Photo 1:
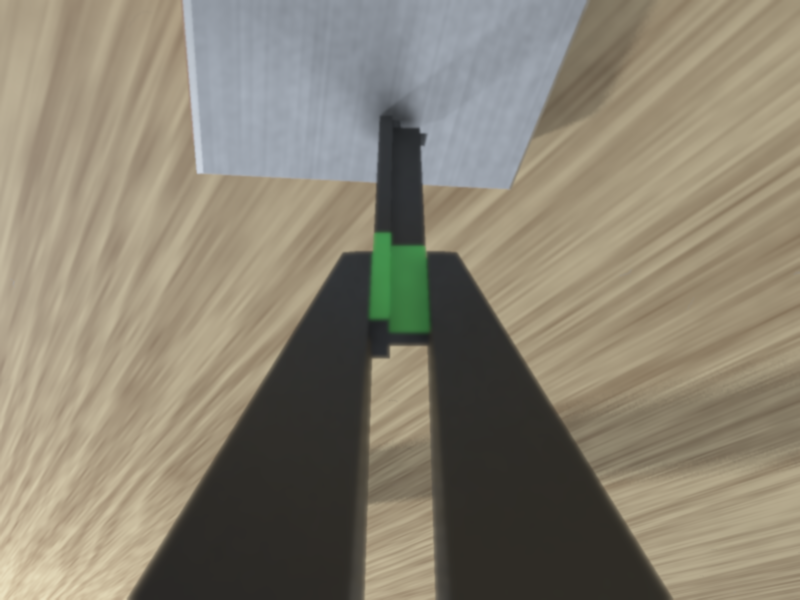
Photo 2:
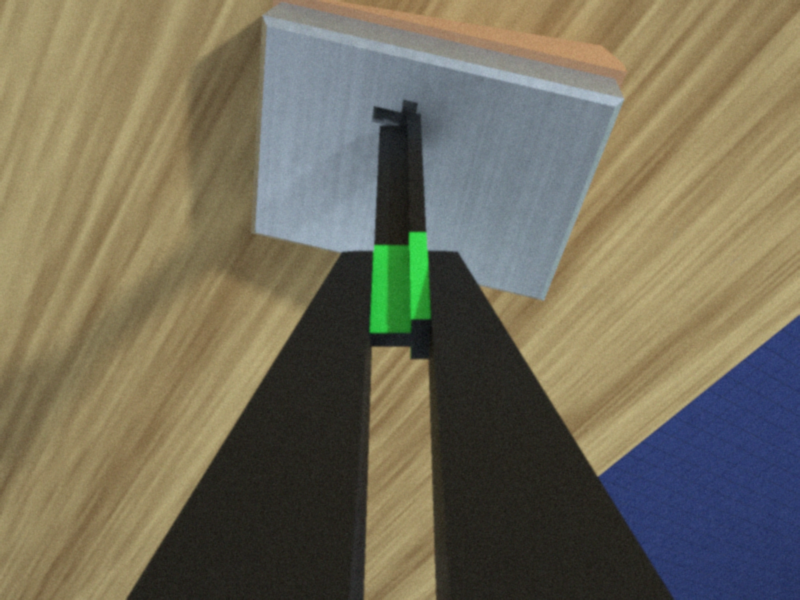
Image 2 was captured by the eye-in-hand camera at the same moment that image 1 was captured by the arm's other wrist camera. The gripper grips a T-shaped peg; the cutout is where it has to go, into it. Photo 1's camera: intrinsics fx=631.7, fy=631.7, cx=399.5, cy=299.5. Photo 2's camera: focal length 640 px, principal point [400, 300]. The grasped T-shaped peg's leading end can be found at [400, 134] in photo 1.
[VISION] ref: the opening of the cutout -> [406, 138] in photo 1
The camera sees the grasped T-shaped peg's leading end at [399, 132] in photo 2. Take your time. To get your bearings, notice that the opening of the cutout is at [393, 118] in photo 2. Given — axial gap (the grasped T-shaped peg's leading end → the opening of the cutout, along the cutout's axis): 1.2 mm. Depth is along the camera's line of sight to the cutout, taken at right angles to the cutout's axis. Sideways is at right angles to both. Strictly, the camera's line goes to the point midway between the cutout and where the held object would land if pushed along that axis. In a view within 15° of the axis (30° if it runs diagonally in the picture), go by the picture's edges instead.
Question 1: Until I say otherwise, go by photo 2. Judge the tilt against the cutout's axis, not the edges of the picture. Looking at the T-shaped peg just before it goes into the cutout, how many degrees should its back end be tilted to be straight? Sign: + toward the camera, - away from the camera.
+5°
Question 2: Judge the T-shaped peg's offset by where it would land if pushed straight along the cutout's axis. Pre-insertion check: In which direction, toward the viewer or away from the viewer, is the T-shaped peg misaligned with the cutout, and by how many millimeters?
Away from the viewer, 1.5 mm
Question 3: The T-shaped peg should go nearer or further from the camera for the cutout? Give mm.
Nearer, 1.5 mm.
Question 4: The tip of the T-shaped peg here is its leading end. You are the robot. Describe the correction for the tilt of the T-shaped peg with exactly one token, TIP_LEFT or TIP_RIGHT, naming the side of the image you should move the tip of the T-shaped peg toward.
TIP_RIGHT
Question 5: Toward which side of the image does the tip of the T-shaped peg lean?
Left
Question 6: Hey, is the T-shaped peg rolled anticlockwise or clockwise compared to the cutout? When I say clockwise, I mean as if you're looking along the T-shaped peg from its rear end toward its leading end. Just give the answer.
Anticlockwise
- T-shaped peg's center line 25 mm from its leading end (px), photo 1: [400, 210]
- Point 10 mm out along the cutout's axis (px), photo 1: [414, 172]
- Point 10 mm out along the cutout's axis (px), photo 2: [385, 137]
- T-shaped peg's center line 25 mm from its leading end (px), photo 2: [399, 209]
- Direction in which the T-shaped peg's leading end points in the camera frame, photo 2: [0.00, -0.69, 0.72]
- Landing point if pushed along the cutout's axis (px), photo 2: [400, 129]
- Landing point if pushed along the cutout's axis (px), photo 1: [399, 130]
